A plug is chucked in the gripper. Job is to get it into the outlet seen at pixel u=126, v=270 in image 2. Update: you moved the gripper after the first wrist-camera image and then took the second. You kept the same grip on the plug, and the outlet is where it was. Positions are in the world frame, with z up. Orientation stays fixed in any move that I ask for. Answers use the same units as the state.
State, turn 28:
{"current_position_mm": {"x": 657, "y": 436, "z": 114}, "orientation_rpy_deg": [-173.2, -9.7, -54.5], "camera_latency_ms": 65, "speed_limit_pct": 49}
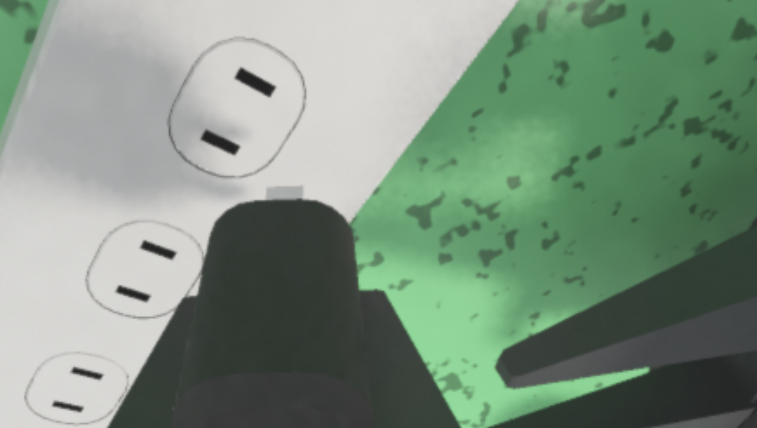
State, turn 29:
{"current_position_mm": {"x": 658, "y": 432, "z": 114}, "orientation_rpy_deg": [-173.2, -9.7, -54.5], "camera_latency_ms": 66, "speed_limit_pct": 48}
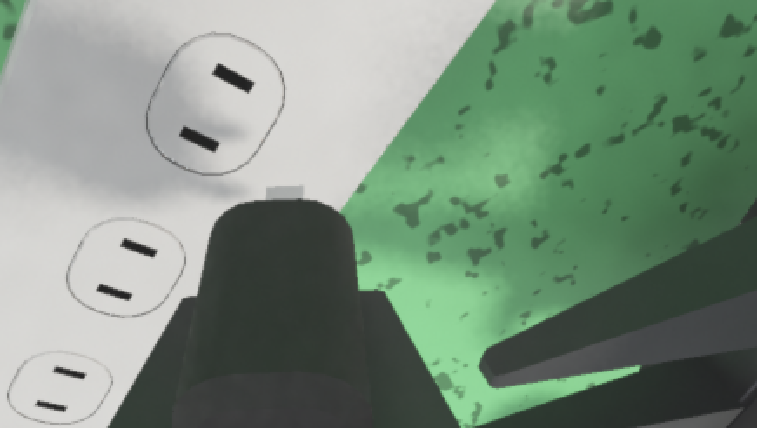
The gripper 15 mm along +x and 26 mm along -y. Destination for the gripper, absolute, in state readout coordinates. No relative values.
{"x": 673, "y": 406, "z": 114}

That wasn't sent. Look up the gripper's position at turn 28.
{"x": 657, "y": 436, "z": 114}

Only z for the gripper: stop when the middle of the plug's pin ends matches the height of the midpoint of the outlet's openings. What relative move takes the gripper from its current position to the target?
{"x": 0, "y": 0, "z": -13}
